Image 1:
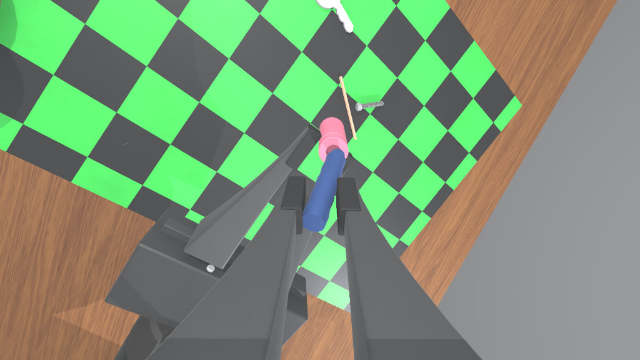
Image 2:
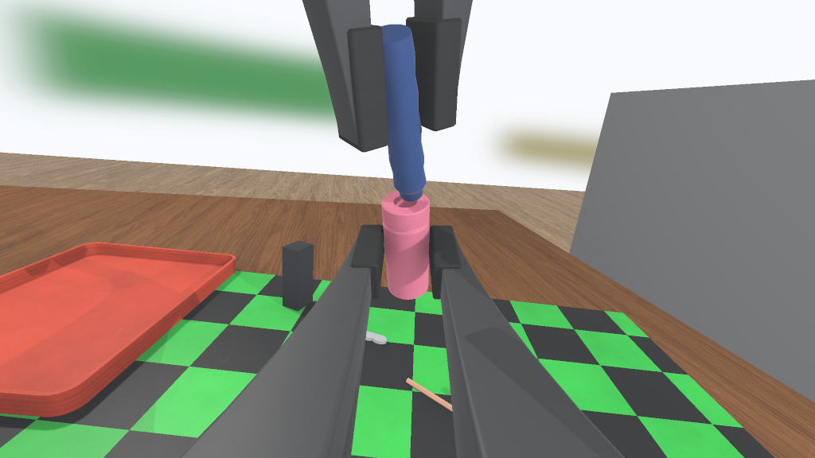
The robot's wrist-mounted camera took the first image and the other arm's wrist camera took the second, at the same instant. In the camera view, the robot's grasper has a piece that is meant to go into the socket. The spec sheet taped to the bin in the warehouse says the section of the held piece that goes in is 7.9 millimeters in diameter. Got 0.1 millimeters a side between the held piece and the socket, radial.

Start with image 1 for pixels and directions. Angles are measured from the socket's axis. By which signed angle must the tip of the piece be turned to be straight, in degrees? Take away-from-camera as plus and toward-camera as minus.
+8°
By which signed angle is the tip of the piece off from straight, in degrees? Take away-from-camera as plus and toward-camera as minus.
-8°
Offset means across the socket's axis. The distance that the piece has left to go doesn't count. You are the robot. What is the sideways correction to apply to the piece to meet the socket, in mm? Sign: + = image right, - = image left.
-2.2 mm
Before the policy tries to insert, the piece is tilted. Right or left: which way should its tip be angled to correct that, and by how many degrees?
Left, 14 degrees
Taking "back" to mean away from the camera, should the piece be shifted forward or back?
forward
